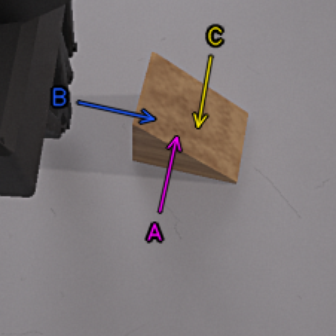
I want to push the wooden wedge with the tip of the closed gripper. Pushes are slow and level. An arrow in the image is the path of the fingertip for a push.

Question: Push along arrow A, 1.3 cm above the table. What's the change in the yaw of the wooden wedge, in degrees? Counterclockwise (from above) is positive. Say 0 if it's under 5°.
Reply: 0
